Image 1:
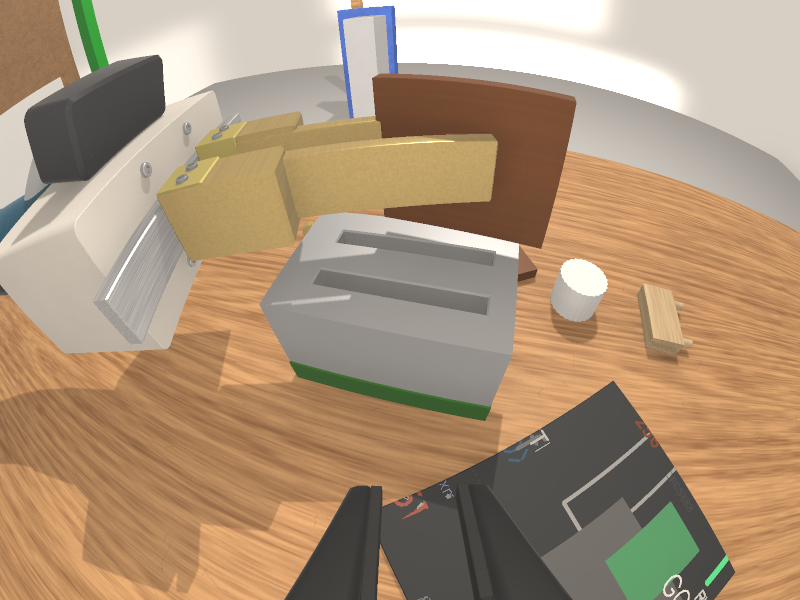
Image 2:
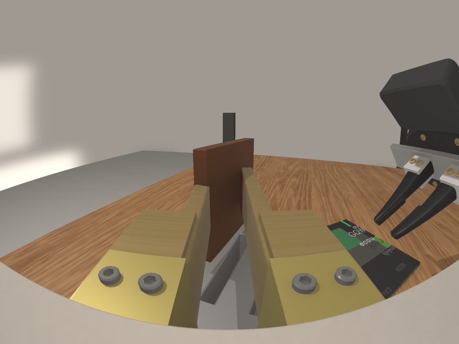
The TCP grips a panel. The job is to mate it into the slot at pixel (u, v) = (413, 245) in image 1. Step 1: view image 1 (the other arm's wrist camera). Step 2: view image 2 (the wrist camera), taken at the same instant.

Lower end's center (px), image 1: (462, 226)
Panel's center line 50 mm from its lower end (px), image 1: (471, 103)
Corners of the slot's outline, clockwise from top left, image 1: (343, 230), (494, 251), (492, 265), (336, 241)
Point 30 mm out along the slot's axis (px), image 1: (411, 181)
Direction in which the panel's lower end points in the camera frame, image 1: [0.05, 0.65, 0.76]
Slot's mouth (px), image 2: (230, 261)
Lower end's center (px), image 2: (230, 232)
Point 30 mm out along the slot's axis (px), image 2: (230, 216)
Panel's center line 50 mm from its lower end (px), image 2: (230, 155)
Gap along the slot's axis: 8 mm
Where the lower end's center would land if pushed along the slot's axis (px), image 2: (230, 243)
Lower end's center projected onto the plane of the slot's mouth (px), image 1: (461, 242)
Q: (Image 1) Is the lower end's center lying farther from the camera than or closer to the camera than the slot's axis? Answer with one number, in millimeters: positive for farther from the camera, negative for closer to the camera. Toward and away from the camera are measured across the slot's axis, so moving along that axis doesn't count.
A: +4
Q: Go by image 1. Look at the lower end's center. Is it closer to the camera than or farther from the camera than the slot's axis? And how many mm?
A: Farther, 4 mm
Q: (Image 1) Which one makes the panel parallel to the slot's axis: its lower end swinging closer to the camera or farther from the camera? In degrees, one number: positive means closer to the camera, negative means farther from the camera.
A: 0
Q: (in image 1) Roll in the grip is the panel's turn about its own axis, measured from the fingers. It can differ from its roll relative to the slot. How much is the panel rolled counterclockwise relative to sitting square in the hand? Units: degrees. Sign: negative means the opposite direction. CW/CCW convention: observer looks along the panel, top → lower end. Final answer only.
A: -25
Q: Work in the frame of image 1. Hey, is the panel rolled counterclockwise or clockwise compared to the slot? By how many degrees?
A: Clockwise, 5 deg
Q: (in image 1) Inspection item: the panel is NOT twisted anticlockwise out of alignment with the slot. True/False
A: True
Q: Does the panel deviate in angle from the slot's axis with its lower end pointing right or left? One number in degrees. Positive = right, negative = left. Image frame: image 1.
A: 0
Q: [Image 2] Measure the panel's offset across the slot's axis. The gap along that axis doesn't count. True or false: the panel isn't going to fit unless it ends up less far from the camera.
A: True
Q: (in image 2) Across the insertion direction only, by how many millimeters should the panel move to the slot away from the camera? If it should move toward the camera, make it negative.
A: -20 mm
